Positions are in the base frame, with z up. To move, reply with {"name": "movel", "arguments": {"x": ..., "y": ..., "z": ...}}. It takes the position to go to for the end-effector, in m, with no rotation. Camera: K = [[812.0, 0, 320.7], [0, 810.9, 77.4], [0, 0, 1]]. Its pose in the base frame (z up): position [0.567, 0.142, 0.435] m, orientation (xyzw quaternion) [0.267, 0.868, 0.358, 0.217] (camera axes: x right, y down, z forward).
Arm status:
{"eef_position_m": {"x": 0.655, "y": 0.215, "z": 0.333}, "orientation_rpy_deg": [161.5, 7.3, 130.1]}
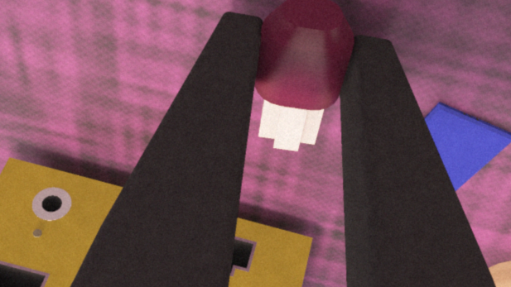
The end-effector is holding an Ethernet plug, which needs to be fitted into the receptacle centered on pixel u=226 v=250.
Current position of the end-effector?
{"x": 0.655, "y": 0.215, "z": 0.333}
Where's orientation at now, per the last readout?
[161.5, 7.3, 130.1]
